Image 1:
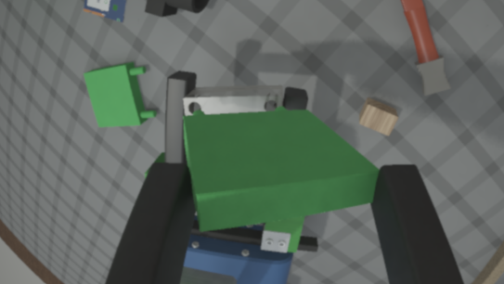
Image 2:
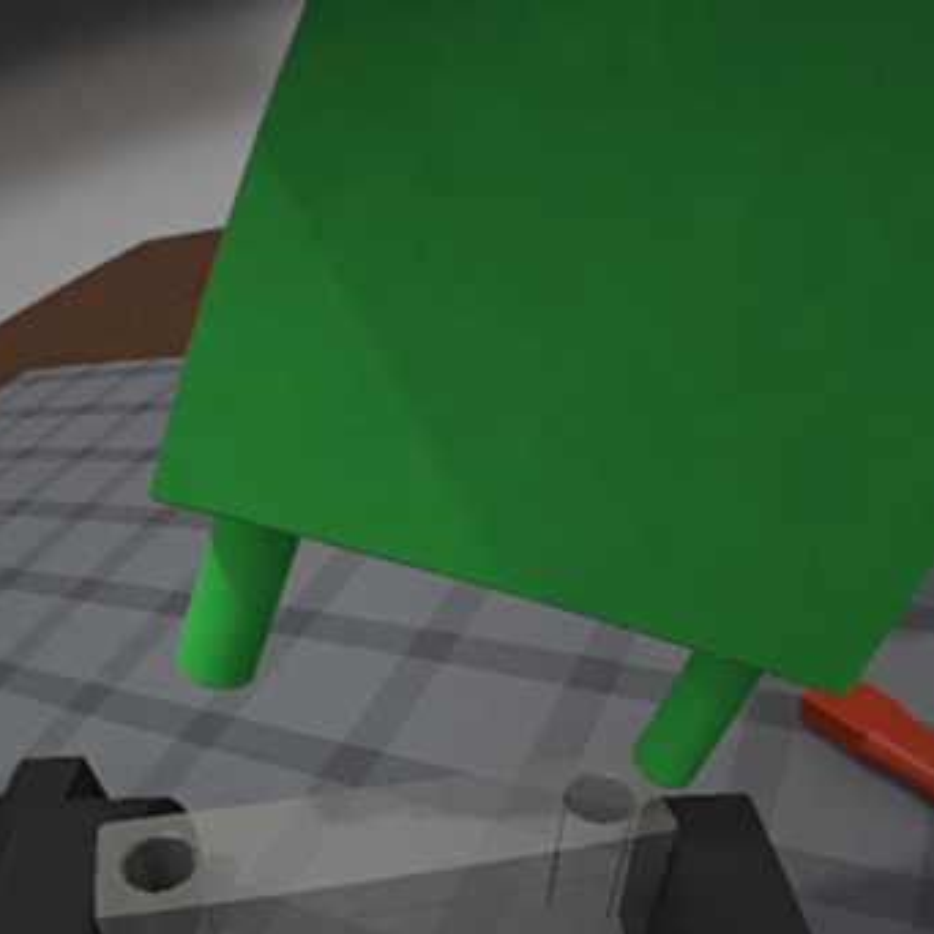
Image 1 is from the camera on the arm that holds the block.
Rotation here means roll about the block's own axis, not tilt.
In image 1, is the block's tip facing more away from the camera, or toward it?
Away

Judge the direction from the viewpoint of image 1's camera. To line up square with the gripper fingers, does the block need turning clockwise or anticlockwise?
Anticlockwise
